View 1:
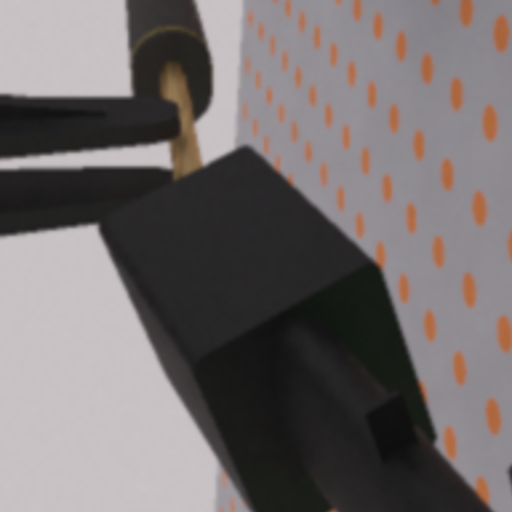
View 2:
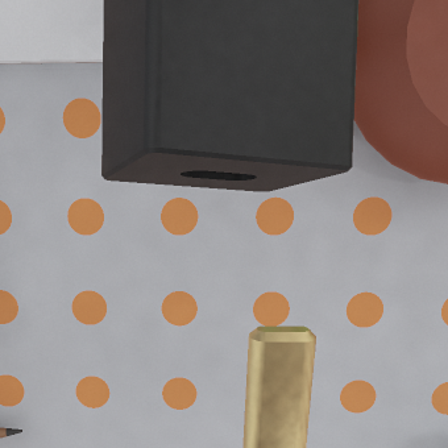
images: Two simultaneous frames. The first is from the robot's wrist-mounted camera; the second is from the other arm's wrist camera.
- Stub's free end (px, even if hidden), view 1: (202, 257)
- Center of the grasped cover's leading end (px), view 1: (208, 263)
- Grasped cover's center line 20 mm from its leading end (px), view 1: (313, 395)
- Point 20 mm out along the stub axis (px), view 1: (222, 373)
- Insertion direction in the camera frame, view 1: [-0.17, -0.33, 0.93]
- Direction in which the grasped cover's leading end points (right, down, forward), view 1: [-0.43, -0.32, 0.84]
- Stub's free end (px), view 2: (282, 328)
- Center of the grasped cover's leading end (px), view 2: (218, 175)
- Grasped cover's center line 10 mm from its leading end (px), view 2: (221, 51)
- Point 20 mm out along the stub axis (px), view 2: (300, 93)
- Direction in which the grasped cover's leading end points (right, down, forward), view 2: [-0.02, 1.00, 0.07]
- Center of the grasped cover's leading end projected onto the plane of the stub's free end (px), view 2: (214, 330)
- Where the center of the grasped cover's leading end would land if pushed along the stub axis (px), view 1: (196, 195)
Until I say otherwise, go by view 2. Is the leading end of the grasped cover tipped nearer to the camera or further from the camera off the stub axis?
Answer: Nearer
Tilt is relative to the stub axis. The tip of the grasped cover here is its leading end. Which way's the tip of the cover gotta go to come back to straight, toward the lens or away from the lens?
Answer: Away
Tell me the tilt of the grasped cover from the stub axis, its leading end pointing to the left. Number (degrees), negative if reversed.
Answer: -1
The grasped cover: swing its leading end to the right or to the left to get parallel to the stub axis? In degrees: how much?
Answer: Left, 1 degree
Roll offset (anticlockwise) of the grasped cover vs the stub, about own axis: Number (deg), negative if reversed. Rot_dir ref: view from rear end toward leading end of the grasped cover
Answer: +20
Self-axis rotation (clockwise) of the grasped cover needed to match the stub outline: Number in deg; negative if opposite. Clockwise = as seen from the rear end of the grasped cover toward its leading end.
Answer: +20
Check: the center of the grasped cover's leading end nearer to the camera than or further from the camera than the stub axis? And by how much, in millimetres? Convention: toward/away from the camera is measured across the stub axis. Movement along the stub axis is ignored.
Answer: Nearer, 1 mm
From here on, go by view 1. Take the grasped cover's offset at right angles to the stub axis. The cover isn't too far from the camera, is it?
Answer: No, it isn't.
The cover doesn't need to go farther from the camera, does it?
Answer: Yes, it does.
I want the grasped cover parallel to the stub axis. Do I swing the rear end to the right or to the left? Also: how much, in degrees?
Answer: Left, 16 degrees
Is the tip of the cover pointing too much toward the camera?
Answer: Yes
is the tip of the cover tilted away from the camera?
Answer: no
